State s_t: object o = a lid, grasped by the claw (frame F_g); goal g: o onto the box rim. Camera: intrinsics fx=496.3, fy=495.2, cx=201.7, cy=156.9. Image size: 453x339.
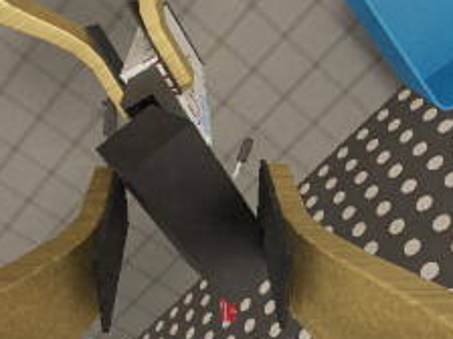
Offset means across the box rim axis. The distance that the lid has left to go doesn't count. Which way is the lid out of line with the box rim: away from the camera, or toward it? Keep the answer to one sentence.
It is out of line toward the camera.
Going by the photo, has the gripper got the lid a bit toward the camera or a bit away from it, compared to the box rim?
A bit toward the camera, 2.5 mm.
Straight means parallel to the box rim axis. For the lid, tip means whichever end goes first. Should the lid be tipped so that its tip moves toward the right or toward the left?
Its tip should move toward the right.
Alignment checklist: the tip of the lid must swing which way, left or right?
right
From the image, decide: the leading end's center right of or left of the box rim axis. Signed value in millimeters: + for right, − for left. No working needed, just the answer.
1.4
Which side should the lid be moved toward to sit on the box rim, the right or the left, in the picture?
left
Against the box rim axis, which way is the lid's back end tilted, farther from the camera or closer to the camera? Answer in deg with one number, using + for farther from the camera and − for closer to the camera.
-13
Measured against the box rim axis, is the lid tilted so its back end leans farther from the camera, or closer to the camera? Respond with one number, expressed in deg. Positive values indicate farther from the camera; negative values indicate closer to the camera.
-13
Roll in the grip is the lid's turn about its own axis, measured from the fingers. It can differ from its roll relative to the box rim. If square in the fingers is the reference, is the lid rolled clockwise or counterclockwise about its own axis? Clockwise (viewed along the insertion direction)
counterclockwise
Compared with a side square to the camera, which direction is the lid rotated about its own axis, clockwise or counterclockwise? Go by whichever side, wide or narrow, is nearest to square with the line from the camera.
clockwise
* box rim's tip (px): (165, 141)
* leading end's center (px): (169, 188)
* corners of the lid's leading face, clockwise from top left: (94, 148), (150, 103), (232, 221), (186, 262)
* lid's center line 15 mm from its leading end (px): (203, 213)
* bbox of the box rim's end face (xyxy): [119, 86, 209, 191]
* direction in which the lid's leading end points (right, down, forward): [-0.44, -0.24, 0.86]
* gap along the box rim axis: 27.3 mm
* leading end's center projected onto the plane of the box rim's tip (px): (172, 133)
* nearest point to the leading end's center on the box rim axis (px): (161, 198)
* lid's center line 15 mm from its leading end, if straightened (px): (167, 231)
